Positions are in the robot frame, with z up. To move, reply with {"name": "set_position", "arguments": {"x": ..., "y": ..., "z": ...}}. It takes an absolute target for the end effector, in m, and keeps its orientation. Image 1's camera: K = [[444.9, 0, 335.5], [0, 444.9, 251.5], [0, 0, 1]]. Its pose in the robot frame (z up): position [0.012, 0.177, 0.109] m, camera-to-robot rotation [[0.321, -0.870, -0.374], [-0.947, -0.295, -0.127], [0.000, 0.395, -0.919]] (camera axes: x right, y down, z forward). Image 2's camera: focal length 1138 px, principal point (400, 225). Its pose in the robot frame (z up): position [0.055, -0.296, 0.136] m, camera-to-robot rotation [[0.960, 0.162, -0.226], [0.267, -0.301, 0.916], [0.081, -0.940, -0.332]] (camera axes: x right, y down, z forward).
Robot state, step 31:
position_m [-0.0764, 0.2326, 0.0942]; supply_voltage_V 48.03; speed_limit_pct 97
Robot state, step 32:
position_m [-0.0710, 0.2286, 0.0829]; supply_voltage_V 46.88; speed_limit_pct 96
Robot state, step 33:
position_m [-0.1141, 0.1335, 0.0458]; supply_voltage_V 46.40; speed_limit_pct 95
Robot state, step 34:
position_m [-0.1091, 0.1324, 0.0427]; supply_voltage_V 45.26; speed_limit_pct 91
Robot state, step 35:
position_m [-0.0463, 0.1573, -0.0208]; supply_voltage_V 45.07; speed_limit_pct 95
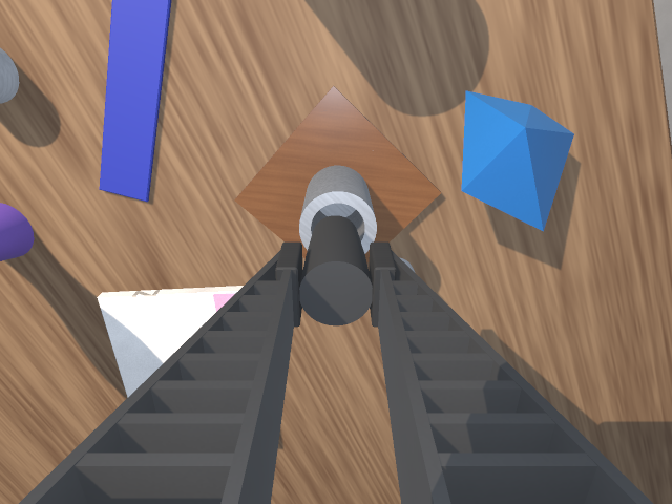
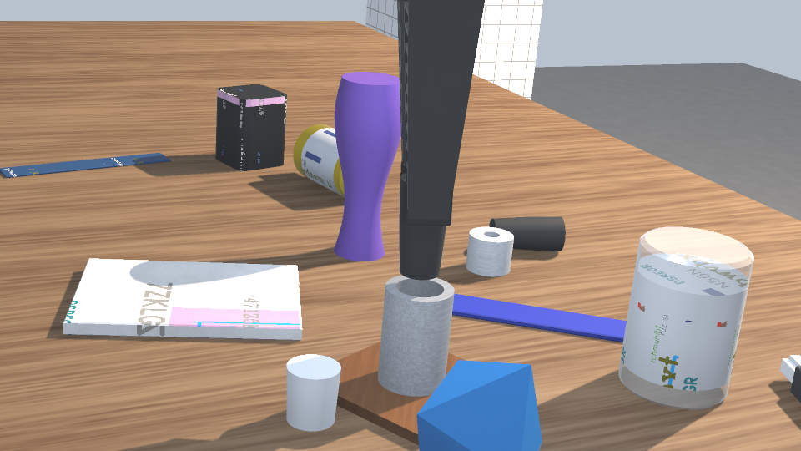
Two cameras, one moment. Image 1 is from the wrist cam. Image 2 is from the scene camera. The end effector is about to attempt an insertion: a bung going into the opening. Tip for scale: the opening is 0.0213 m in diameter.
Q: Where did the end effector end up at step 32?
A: [-0.0710, 0.2286, 0.0829]
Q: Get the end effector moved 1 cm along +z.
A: {"name": "set_position", "arguments": {"x": -0.0463, "y": 0.1573, "z": -0.0108}}
